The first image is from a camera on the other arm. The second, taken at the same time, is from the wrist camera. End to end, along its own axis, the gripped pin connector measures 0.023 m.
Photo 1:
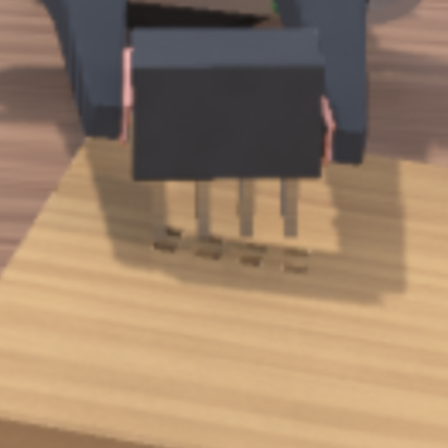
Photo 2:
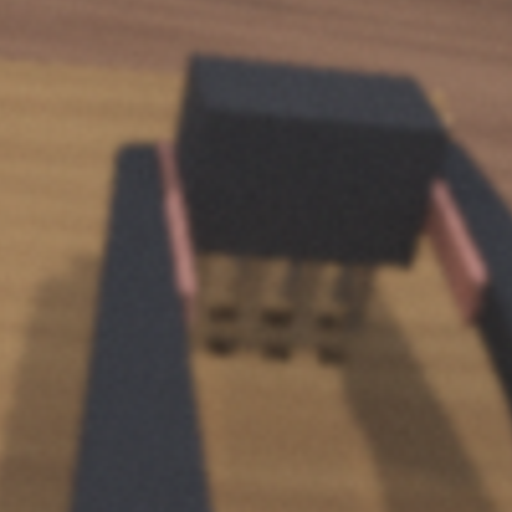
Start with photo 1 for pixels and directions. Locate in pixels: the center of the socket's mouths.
(231, 249)

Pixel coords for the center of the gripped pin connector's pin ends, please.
(223, 224)

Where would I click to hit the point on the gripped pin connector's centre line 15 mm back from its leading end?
(225, 108)

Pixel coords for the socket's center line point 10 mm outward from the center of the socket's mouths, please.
(242, 170)

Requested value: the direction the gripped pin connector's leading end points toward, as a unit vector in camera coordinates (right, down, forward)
[0.01, 0.90, 0.44]

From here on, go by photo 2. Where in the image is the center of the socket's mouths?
(249, 331)

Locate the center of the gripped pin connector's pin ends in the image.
(266, 309)

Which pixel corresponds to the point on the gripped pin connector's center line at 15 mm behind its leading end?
(300, 167)

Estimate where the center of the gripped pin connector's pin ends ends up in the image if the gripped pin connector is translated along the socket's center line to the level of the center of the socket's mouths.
(263, 333)

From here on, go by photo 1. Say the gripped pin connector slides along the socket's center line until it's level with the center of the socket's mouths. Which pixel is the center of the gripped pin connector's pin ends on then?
(220, 247)

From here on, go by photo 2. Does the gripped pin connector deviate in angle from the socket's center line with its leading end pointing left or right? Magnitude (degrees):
6° left

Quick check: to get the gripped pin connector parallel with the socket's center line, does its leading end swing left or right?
right

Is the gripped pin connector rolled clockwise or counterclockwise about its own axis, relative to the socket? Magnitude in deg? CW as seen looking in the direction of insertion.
10° counterclockwise

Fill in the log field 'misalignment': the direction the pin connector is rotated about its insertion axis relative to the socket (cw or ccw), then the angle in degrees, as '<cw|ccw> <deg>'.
ccw 10

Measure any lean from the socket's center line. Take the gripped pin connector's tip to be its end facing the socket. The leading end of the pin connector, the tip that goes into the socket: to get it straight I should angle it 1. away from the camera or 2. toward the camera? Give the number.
1

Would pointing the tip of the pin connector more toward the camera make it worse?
Yes

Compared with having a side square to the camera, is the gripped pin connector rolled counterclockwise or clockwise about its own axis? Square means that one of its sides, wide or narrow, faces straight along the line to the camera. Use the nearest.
counterclockwise

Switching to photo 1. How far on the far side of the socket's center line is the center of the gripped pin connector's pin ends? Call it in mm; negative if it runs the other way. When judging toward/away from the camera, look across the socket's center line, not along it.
0.1
